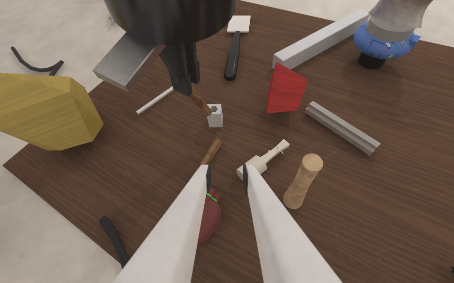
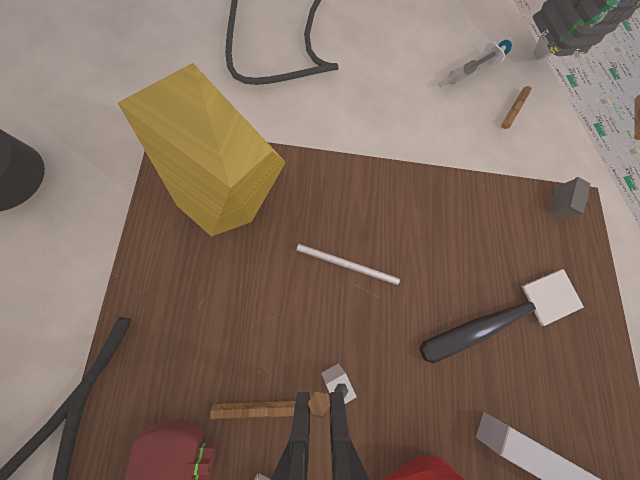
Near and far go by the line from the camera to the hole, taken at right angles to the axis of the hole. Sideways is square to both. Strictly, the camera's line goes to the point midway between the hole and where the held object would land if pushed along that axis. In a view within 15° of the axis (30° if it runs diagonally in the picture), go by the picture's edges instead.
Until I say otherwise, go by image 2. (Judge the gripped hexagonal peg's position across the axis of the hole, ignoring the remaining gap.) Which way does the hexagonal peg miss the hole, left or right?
left
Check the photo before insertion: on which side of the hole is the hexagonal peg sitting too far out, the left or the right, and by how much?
The left, 10.9 mm
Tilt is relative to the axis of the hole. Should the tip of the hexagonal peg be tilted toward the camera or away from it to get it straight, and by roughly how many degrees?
Toward the camera, 21°
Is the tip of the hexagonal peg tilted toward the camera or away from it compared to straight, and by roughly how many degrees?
Away from the camera, 21°
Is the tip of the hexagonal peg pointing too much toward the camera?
No
